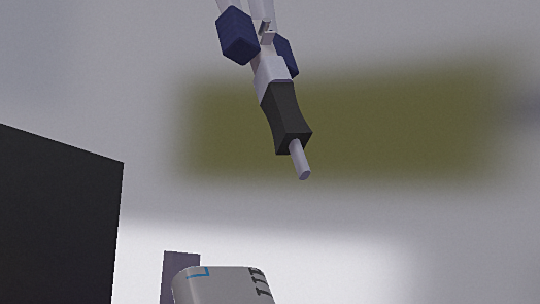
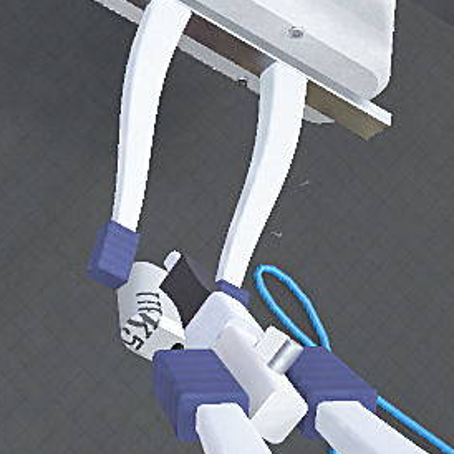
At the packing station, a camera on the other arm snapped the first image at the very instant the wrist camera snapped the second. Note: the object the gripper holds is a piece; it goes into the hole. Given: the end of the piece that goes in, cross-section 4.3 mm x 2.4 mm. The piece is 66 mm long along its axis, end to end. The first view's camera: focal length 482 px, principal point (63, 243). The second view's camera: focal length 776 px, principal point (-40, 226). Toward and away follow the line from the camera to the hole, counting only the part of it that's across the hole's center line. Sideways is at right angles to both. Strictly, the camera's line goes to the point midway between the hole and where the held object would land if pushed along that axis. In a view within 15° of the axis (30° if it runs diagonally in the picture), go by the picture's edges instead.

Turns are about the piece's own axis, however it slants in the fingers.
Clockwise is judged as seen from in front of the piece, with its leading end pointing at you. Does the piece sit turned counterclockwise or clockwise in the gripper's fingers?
Counterclockwise
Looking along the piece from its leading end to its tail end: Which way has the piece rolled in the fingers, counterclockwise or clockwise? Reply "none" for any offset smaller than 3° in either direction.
Counterclockwise
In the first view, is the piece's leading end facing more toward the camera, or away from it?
Toward
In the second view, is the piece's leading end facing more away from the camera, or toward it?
Away
